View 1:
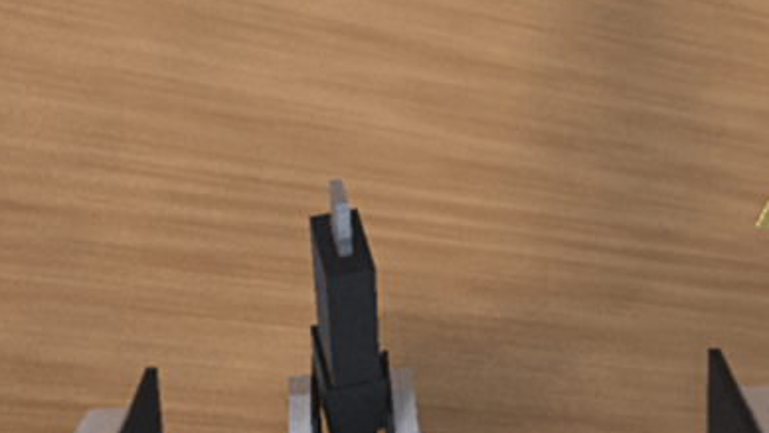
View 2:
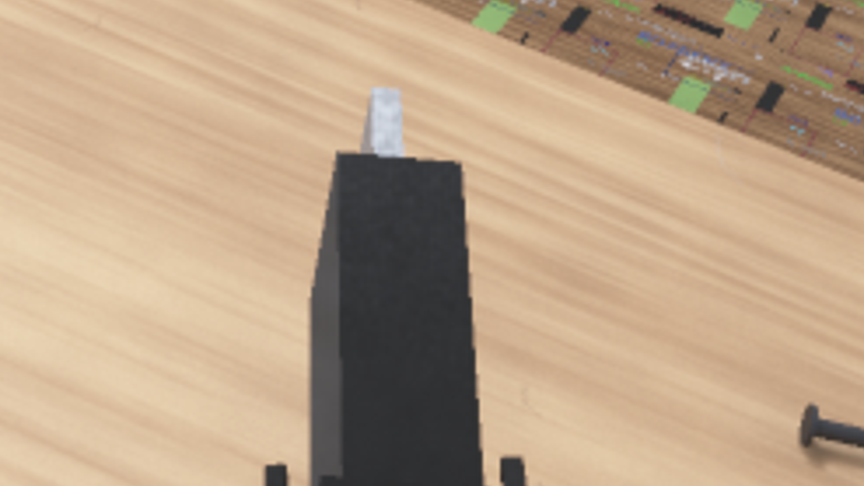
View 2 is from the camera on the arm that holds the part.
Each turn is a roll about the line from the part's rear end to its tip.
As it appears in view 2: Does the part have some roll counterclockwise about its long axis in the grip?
No
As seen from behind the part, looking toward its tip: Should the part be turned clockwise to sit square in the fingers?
No
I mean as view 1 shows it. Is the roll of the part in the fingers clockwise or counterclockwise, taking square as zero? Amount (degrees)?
10° counterclockwise
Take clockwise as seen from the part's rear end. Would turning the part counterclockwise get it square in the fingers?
Yes
